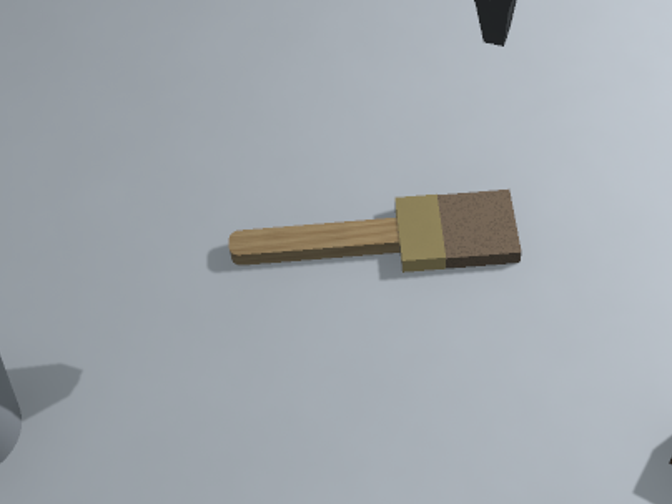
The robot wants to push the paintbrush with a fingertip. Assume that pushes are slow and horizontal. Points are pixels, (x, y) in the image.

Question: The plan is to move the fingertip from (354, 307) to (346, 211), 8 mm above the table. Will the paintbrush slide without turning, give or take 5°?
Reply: No.
